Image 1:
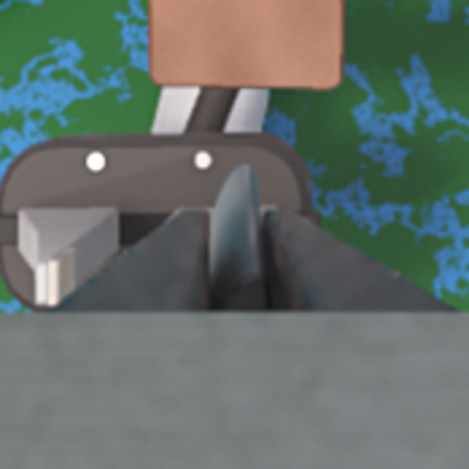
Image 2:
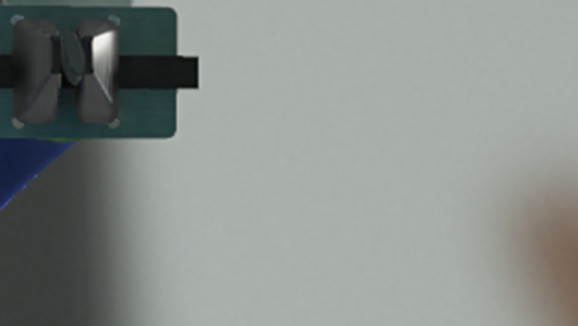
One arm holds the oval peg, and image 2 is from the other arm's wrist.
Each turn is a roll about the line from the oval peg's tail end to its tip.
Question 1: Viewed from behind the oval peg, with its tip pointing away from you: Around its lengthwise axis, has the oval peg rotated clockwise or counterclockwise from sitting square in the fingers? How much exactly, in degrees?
clockwise, 16°
